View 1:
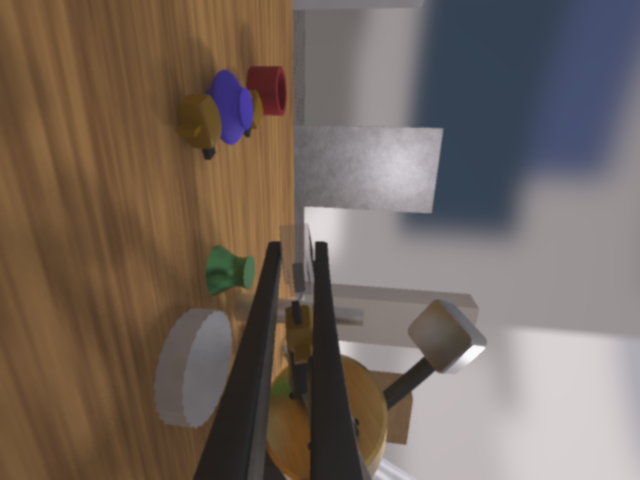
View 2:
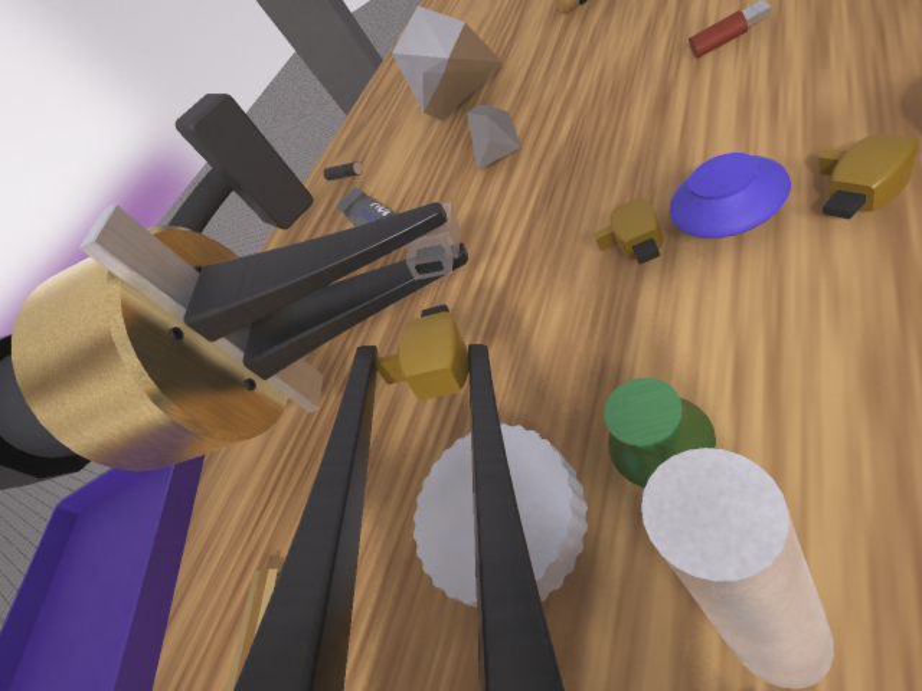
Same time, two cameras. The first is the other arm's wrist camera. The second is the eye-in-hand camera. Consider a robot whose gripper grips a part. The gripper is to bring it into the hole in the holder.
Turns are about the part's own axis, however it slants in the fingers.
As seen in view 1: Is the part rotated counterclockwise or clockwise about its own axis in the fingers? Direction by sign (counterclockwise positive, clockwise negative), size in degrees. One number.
-18

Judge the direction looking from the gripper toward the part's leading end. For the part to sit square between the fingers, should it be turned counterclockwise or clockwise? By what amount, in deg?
18 deg clockwise

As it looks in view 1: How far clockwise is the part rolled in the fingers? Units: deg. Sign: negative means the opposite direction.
18

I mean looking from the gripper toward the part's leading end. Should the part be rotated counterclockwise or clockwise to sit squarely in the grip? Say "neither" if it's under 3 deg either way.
clockwise
